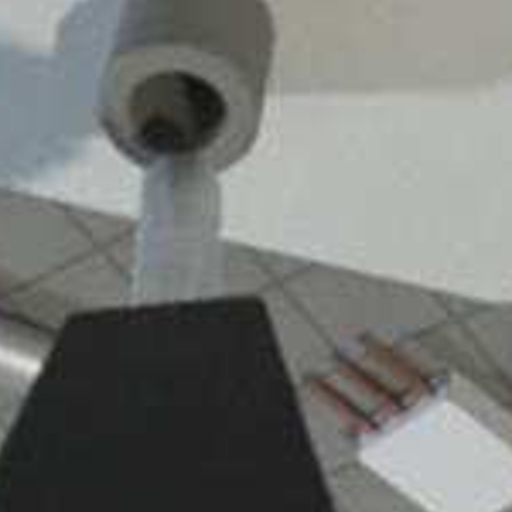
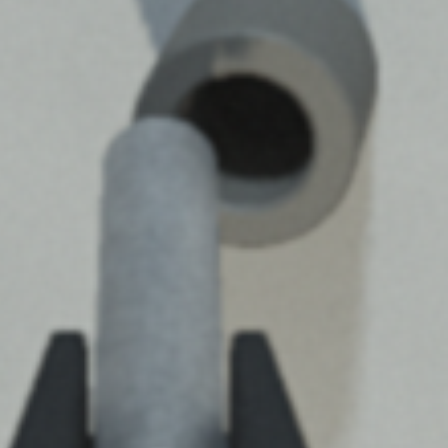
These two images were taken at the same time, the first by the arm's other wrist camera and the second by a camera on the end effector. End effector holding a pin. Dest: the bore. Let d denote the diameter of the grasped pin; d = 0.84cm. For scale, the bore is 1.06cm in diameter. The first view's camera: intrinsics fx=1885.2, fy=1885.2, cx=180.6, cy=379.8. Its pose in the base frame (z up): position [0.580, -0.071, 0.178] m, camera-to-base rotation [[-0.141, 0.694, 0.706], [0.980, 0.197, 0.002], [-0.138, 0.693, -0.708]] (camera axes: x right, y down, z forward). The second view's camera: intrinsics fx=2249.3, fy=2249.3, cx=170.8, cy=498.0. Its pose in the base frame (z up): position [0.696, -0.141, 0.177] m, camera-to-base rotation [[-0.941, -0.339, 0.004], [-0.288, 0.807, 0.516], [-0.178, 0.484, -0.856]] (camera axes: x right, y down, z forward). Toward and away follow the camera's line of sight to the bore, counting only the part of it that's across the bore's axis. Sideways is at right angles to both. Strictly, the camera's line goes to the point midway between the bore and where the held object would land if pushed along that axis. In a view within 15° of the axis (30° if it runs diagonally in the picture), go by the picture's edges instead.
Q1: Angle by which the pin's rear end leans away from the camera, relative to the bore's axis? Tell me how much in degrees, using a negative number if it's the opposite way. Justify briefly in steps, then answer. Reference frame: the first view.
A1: If it were straight, the pin would be seen about 39° from end-on
It's seen about 27° from end-on
Its rear end leans 39 - 27 = 12° nearer to the camera, so its tip points further from the camera
=> -12
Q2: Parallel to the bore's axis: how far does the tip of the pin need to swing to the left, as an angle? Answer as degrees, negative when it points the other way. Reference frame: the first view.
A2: -4
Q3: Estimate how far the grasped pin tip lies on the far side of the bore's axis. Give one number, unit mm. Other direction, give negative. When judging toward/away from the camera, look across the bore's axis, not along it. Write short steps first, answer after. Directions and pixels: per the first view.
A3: The first view: tip at (181, 184), bore at (177, 115)
The second view: tip at (159, 161), bore at (243, 142)
Let g be the gap along the axis, d the offset away from the first view's camera, and s the offset to the right in the first view
s ≈ 2.0 mm
In the first view it looks 6.9 mm out along the axis: 0.6 g + 0.8 d - 0.01 s = 6.9
In the second view it looks -5.1 mm across the axis (right is positive): -1.0 d + 0.04 s = -5.1
Solving: g = 4.6 mm, d = 5.2 mm
=> 5.2
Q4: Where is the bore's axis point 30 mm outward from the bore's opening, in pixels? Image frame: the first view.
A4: (133, 305)
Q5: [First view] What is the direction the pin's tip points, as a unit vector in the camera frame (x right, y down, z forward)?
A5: [0.02, -0.54, 0.84]
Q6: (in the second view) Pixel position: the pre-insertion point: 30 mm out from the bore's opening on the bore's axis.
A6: (171, 307)
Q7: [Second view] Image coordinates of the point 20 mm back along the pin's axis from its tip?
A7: (159, 309)
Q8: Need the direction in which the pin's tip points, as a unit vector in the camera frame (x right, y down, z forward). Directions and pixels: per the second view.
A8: [0.00, -0.61, 0.79]
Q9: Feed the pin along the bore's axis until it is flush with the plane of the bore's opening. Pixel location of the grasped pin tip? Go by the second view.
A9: (170, 140)
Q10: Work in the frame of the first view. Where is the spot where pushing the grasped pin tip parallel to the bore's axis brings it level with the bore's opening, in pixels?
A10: (187, 157)
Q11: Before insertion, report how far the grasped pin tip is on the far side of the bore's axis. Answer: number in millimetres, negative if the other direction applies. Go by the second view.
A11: 2.4
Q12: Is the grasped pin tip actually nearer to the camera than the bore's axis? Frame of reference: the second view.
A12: no
